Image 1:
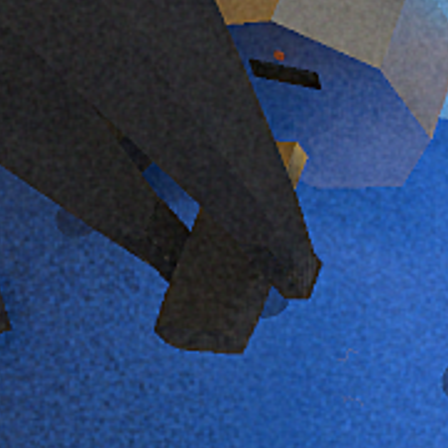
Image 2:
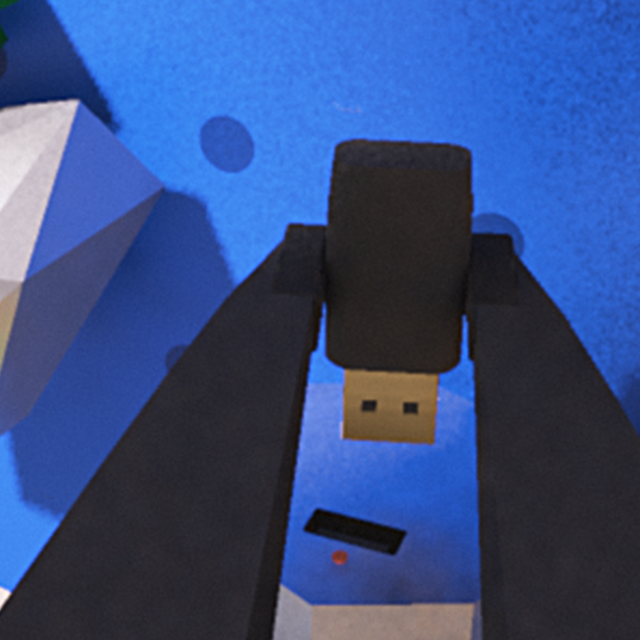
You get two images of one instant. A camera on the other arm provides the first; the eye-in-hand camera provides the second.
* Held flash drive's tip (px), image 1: (274, 147)
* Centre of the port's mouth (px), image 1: (285, 74)
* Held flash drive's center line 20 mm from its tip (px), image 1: (236, 243)
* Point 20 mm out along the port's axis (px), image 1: (247, 169)
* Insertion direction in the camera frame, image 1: [0.27, -0.89, 0.36]
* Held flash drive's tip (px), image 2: (388, 433)
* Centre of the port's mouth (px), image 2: (354, 531)
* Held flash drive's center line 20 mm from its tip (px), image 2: (395, 299)
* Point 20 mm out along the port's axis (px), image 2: (359, 401)
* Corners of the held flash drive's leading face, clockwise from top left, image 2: (343, 420), (434, 425), (434, 446), (341, 441)
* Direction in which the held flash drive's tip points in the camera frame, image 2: [-0.03, 0.87, 0.49]
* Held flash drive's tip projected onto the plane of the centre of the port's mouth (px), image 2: (385, 488)
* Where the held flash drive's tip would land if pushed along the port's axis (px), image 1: (290, 106)

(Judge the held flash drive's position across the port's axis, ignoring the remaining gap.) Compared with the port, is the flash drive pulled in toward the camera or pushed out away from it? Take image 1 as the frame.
Pushed out

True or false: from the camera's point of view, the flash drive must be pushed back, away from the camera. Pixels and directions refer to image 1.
False

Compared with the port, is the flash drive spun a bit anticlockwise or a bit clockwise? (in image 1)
anticlockwise

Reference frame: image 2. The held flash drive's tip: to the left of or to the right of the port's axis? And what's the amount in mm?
3.8 mm right
